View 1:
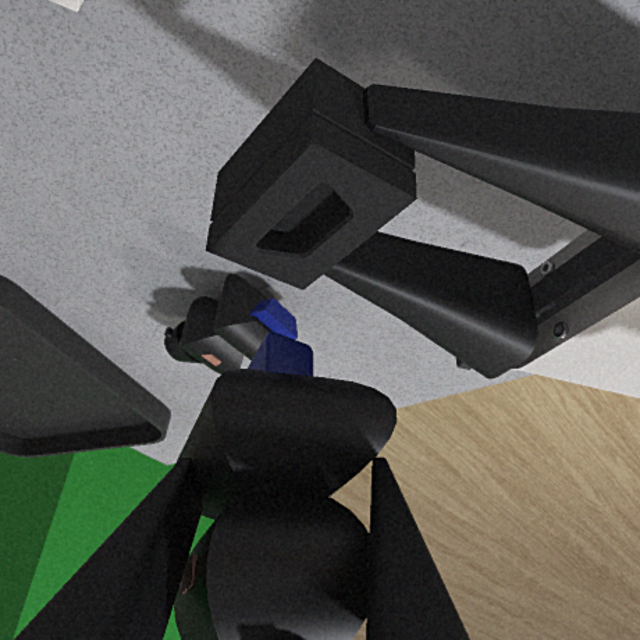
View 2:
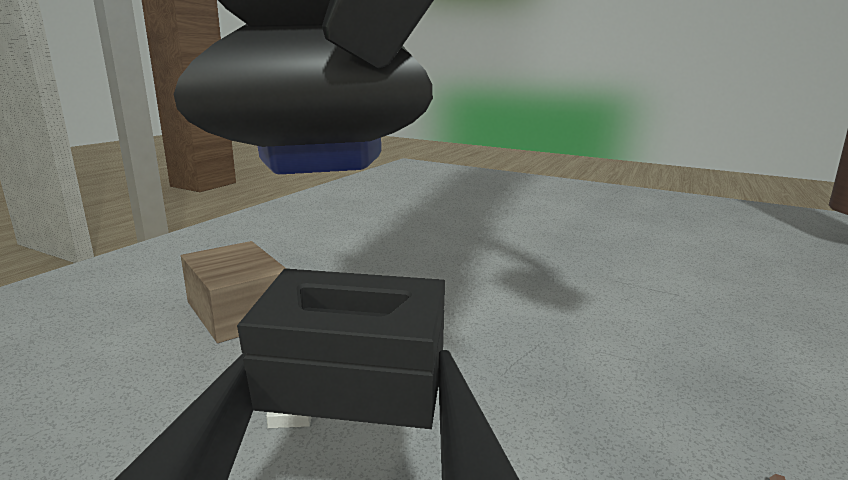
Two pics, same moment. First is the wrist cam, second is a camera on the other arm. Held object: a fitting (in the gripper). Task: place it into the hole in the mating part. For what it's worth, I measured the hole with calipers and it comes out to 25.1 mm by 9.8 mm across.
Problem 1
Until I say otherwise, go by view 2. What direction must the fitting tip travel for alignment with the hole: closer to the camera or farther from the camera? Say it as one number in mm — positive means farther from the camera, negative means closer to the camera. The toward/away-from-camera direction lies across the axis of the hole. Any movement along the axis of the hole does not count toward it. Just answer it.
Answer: -3.2
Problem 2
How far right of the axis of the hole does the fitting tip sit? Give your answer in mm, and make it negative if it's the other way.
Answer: -3.7
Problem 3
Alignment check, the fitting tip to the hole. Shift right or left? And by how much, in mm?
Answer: Right, 3.7 mm
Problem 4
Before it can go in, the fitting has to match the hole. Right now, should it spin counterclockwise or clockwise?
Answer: clockwise
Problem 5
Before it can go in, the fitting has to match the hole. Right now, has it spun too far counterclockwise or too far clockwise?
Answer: counterclockwise
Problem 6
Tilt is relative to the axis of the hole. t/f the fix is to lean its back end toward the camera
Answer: false
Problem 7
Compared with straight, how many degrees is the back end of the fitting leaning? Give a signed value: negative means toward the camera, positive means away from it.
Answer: -3°
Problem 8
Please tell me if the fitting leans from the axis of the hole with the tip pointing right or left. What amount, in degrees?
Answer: Right, 1 degree
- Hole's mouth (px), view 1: x=306, y=227
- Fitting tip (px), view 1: x=275, y=363
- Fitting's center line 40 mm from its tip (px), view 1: x=269, y=602
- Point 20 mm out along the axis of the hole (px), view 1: x=301, y=312
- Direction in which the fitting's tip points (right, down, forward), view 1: [-0.06, -0.86, 0.50]
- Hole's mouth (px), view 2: x=349, y=299
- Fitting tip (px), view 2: x=321, y=164
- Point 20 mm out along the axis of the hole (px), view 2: x=343, y=213
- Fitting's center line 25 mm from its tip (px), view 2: x=306, y=27
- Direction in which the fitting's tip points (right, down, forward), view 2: [0.01, 0.88, 0.47]
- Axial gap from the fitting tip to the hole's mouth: 29.4 mm
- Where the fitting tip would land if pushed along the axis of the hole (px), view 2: x=331, y=293
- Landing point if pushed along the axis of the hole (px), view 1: x=286, y=235
